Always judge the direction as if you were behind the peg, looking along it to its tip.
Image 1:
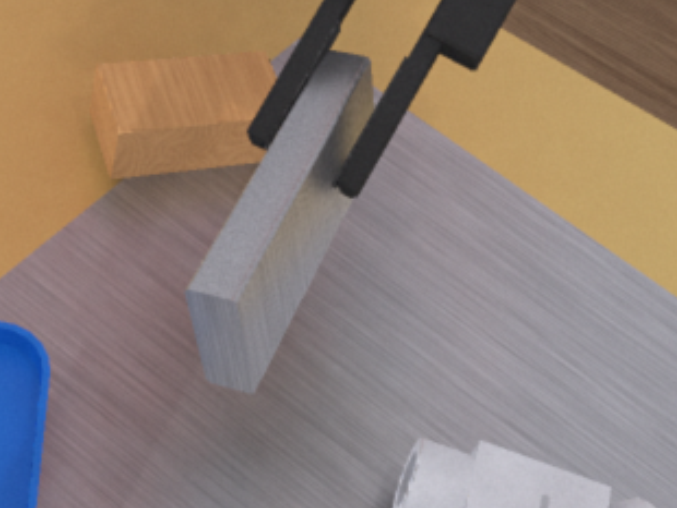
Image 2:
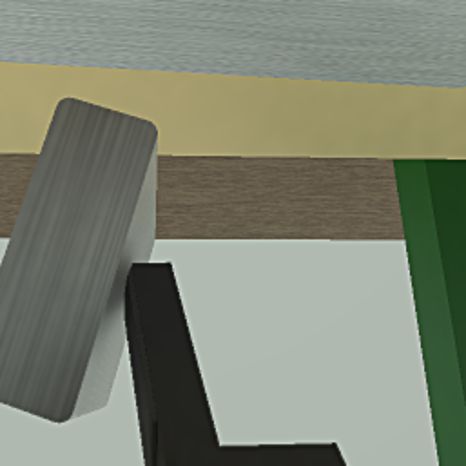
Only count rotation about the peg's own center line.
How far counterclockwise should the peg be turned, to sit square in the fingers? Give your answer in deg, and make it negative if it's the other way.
19
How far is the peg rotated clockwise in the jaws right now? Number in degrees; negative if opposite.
19
